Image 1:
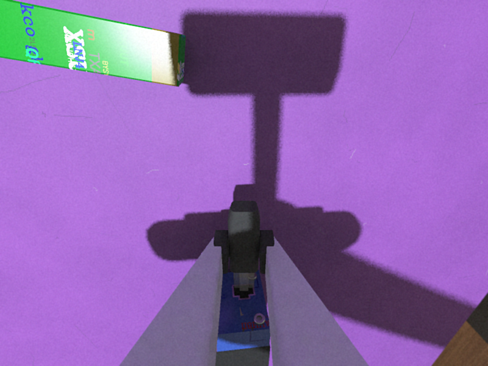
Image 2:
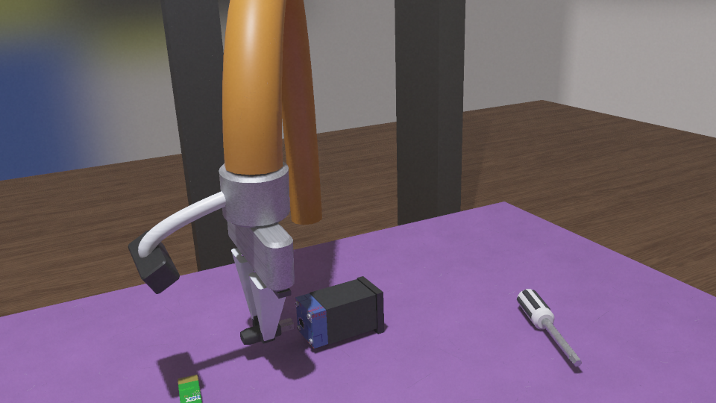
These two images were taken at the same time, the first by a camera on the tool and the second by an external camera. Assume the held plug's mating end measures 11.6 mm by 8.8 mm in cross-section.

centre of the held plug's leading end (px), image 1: (244, 283)
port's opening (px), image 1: (243, 290)
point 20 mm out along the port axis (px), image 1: (243, 267)
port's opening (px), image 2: (301, 323)
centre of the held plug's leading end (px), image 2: (291, 323)
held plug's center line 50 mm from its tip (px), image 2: (246, 337)
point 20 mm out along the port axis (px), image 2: (284, 328)
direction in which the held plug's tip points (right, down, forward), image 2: [0.88, -0.19, 0.44]
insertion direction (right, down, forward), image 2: [0.88, -0.19, 0.44]
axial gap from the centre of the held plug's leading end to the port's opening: 11 mm
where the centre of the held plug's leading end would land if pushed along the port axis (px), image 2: (301, 320)
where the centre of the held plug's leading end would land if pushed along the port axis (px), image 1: (244, 295)
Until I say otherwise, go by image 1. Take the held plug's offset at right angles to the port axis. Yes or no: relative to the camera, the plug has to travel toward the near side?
No
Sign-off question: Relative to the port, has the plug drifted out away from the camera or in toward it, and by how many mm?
In toward the camera, 4 mm
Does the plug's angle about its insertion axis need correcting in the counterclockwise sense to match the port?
Yes.
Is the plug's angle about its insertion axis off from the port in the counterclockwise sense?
No.
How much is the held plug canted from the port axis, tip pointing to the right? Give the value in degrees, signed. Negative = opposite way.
0
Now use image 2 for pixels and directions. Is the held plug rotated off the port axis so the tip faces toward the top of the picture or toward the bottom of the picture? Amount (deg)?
0°
